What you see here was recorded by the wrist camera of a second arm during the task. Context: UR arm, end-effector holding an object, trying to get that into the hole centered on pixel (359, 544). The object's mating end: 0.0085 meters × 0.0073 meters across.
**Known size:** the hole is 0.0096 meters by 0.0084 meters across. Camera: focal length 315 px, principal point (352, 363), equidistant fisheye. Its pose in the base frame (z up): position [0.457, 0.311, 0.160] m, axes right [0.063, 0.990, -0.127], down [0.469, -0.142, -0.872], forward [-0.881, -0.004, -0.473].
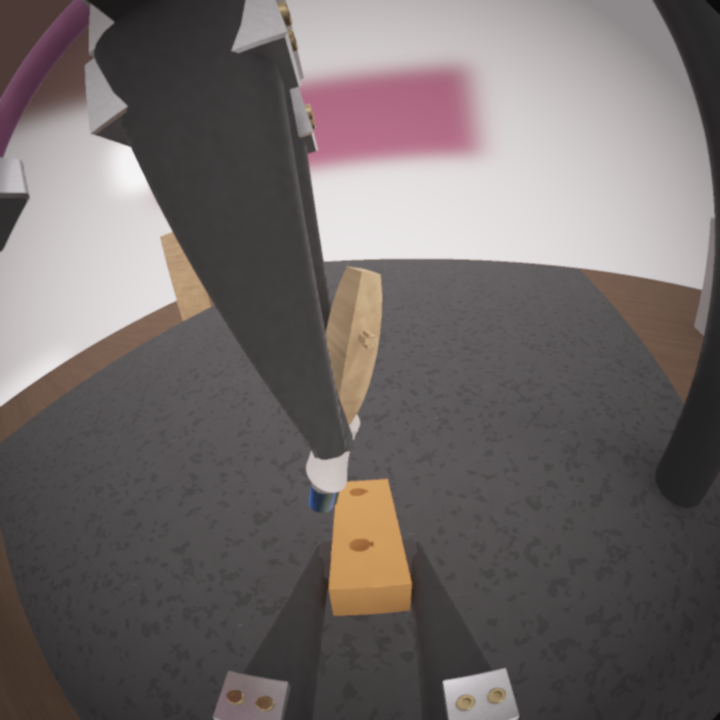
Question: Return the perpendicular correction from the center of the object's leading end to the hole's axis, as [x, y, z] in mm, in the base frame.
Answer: [-14.9, 10.7, -6.5]
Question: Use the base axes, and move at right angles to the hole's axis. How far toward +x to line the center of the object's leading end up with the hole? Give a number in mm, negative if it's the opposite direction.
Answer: -14.9
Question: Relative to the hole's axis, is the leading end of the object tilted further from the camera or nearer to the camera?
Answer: Further
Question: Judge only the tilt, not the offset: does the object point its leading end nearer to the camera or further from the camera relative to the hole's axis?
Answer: Further
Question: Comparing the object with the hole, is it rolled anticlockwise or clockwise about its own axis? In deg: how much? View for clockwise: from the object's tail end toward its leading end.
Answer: Anticlockwise, 22 degrees
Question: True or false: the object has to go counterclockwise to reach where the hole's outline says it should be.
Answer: False.
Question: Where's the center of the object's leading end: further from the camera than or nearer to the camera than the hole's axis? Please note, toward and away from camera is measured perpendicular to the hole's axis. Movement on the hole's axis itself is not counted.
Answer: Nearer
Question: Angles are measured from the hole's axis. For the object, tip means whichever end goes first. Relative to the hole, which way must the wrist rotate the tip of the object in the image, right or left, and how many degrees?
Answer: Right, 12 degrees
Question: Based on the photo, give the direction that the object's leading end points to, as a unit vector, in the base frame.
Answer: [0.11, -0.30, -0.95]
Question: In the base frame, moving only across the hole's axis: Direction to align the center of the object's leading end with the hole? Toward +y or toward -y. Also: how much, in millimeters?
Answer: +y, 10.7 mm
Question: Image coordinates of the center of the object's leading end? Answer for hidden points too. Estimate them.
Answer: (320, 504)
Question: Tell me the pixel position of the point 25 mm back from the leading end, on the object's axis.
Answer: (332, 439)
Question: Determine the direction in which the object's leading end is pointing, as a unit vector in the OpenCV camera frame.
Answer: [-0.17, 0.92, 0.35]
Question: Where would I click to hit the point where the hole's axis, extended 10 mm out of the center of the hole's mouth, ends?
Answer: (358, 525)
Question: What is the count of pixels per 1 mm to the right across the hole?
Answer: 2.6
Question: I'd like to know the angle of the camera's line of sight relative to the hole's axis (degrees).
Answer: 50 degrees
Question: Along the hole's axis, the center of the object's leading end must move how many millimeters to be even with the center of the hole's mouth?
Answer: 30.8 mm
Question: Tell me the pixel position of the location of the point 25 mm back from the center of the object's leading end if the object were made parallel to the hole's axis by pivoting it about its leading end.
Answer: (312, 428)
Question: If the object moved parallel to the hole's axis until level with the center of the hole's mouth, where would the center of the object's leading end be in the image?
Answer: (330, 573)
